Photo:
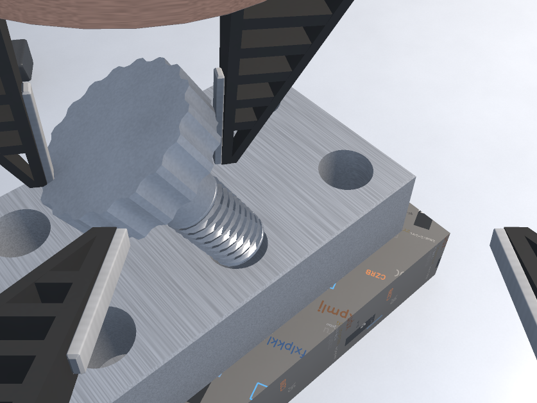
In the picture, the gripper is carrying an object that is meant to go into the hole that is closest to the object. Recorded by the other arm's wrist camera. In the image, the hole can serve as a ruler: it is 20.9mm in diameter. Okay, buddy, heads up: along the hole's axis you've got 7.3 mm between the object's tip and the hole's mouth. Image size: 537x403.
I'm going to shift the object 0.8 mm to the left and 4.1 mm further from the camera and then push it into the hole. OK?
No. Tilt the object's back end 29° to the right and 4° further from the camera, pivoting on its leading end. Then make that move, and guide it straight in.

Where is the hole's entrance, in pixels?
(237, 243)

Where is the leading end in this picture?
(239, 239)

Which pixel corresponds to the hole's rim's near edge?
(239, 268)

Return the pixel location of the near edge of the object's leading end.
(242, 263)

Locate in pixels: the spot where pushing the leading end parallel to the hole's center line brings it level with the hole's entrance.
(240, 252)
